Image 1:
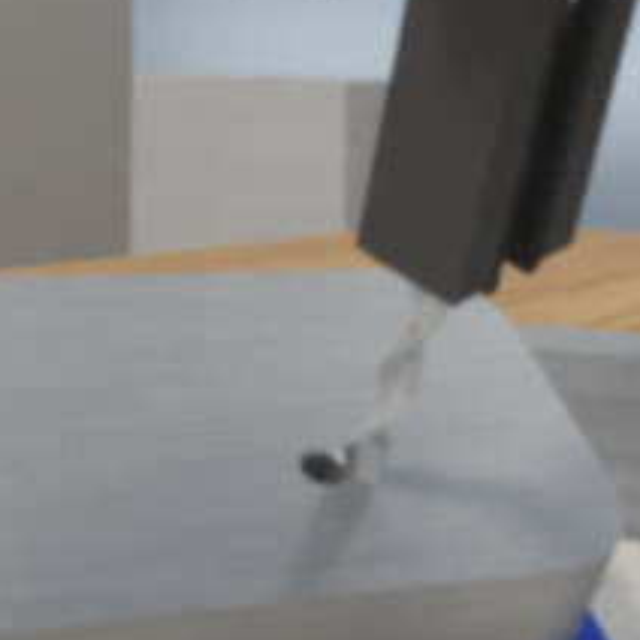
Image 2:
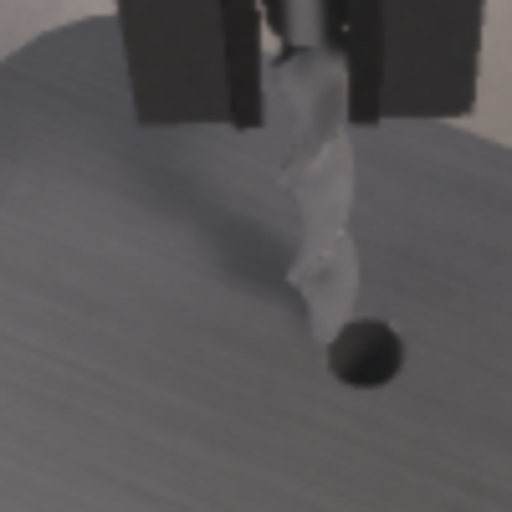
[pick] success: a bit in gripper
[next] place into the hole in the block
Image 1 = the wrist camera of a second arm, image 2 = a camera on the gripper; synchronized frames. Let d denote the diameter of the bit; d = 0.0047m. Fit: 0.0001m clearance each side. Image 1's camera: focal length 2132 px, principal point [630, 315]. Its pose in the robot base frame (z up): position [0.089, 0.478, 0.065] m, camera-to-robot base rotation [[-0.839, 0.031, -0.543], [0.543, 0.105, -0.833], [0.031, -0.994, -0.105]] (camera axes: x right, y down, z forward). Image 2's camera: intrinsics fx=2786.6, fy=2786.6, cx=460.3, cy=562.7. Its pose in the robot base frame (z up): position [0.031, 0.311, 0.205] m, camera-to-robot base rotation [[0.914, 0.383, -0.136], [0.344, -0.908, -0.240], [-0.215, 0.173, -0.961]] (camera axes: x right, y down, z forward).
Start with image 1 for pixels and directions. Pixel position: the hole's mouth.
[324, 467]
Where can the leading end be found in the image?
[360, 470]
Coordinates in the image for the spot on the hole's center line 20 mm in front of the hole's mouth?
[374, 319]
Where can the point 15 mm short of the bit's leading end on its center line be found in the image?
[401, 366]
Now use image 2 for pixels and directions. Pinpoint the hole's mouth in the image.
[365, 350]
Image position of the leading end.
[323, 315]
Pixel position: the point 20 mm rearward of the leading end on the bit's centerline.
[314, 157]
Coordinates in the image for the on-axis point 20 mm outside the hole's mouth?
[357, 209]
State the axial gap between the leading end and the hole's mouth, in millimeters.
0
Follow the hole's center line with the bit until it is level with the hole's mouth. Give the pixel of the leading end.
[324, 316]
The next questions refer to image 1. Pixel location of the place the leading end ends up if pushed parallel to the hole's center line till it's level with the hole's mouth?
[359, 472]
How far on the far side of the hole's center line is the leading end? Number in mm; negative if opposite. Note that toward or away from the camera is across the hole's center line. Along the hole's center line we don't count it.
1
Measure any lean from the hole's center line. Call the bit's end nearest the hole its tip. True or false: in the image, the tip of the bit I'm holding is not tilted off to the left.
False
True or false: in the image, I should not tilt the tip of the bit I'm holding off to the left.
True
